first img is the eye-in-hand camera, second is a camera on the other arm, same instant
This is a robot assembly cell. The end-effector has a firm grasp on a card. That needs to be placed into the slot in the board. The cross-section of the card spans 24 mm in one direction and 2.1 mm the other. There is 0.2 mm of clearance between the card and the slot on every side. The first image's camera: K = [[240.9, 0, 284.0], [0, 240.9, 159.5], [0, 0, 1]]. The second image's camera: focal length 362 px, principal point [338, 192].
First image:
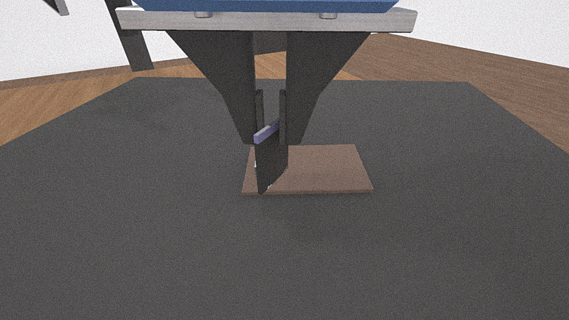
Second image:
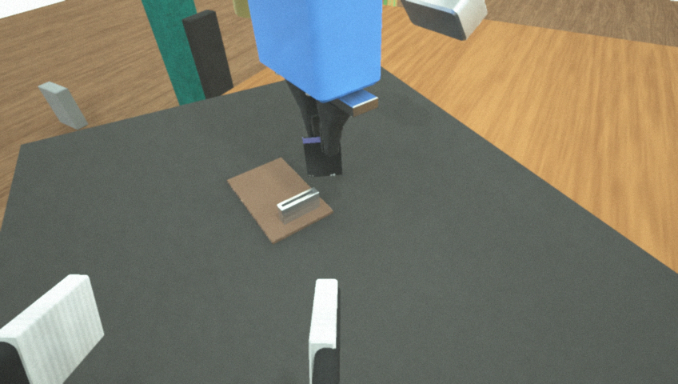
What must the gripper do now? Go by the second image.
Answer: Twist the card 32° anticlockwise, as seen from its top. Shift the card 19.6 mm to the left and 19.6 mm toward the viewer. Then slide it straight in.
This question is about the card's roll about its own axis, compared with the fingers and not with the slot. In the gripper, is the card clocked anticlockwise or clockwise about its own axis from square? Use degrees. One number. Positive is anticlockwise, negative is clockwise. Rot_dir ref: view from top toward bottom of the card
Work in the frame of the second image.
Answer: -32
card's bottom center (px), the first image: [273, 180]
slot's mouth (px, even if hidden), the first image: [261, 151]
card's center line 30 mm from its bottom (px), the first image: [272, 127]
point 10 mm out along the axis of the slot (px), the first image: [260, 137]
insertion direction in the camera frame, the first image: [0.03, 0.80, 0.59]
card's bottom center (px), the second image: [325, 175]
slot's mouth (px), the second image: [298, 198]
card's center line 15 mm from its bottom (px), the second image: [323, 157]
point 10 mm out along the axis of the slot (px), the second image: [296, 186]
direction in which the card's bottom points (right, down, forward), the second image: [0.05, 0.75, 0.66]
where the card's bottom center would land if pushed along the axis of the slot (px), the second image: [325, 175]
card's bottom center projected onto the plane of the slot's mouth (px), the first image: [274, 181]
